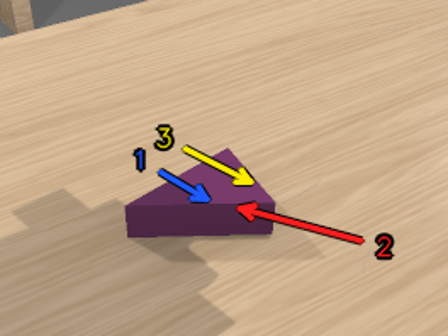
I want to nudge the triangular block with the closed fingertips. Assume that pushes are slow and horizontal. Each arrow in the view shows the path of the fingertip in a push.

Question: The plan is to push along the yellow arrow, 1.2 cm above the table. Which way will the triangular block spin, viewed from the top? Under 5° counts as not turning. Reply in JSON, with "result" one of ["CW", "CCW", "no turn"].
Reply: {"result": "CW"}
